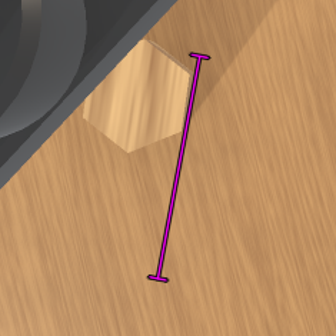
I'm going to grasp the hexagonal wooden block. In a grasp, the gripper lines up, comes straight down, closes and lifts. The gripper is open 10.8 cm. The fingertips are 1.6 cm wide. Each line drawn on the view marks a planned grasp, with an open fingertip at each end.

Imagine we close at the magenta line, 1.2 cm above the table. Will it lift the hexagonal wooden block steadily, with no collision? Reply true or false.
false
